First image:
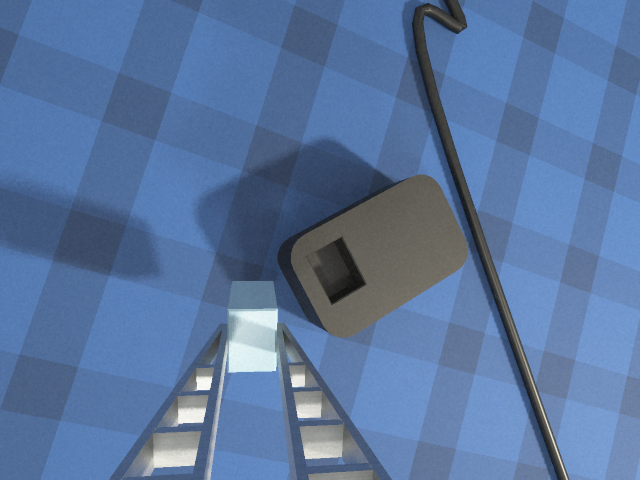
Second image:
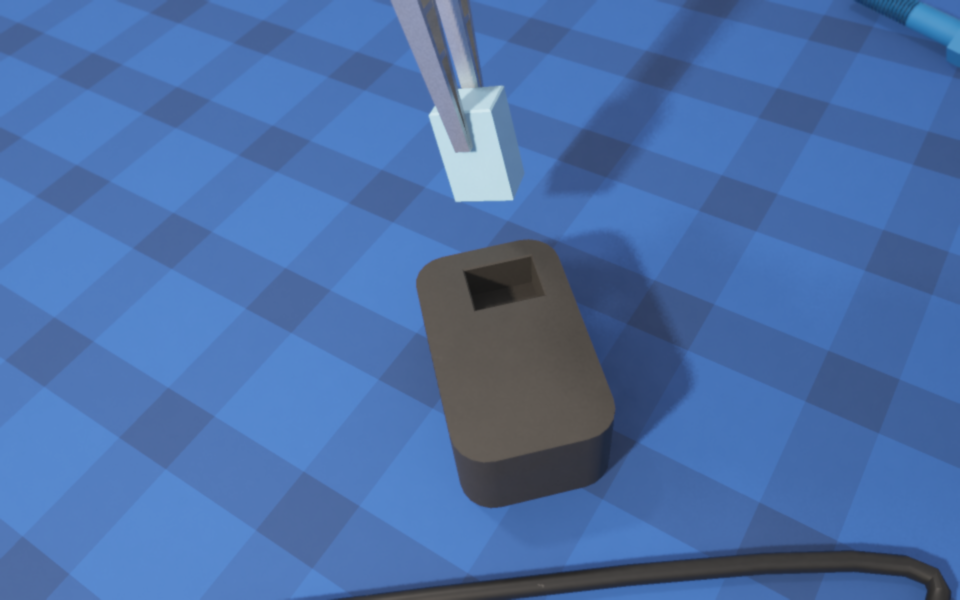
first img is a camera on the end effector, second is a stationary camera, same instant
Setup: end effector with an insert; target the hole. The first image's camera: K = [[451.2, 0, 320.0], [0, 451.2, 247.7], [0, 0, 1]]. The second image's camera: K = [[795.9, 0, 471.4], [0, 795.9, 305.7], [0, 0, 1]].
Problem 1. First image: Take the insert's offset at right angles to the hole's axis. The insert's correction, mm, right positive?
30.3 mm

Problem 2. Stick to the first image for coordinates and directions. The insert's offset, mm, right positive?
-30.3 mm

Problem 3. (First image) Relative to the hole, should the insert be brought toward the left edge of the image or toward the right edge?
It should be brought toward the right edge.

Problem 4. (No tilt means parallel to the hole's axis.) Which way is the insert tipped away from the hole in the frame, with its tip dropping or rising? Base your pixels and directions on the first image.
rising

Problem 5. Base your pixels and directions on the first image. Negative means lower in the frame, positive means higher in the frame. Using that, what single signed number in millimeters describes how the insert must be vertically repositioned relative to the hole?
+11.7 mm

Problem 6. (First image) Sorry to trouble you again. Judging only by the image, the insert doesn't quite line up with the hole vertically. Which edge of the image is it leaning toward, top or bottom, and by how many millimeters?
Bottom, 11.7 mm

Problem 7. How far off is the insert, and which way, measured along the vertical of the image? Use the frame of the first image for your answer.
11.7 mm toward the bottom

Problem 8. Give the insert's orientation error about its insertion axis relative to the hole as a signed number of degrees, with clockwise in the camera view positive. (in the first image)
28.1°

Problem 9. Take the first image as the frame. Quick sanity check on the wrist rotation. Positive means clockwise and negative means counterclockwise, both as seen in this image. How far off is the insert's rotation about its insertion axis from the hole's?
28.1°

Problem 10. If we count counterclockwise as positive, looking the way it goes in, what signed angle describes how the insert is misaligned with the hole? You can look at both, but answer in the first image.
-28.1°

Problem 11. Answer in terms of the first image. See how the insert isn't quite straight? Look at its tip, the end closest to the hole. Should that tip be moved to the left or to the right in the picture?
Left

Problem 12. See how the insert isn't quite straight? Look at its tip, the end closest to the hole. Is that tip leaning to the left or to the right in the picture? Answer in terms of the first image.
Right

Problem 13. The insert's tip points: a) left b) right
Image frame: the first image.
b
